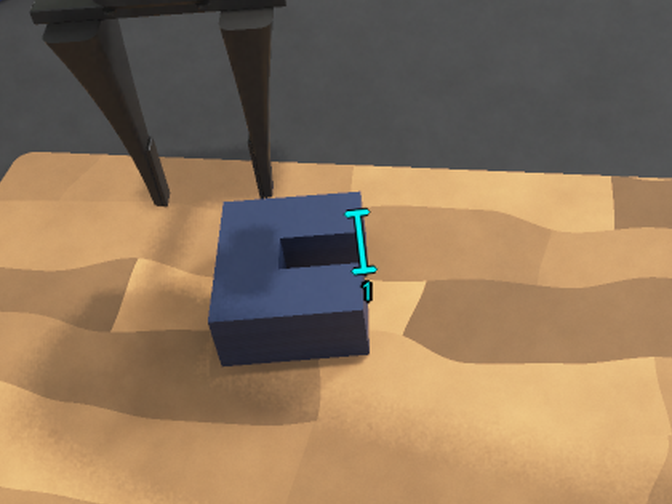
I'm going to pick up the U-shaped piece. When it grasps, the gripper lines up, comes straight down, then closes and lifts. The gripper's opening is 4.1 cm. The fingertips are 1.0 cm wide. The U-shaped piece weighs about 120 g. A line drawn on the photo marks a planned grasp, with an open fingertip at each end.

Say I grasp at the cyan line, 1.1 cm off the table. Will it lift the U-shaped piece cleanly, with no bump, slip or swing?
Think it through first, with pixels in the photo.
Open fingertips: [357, 213] and [364, 270]
Way in: clear.
The fingers overlap it by 2.0 cm from their tips.
Width at the pads: 2.8 cm
Once gripped, the pads press on it head-on.
Weight: about 120 g
Center of mass: [288, 276], 4.2 cm horizontally from the middle of where it's gripped
The pads can hold that.
Answer: Yes.
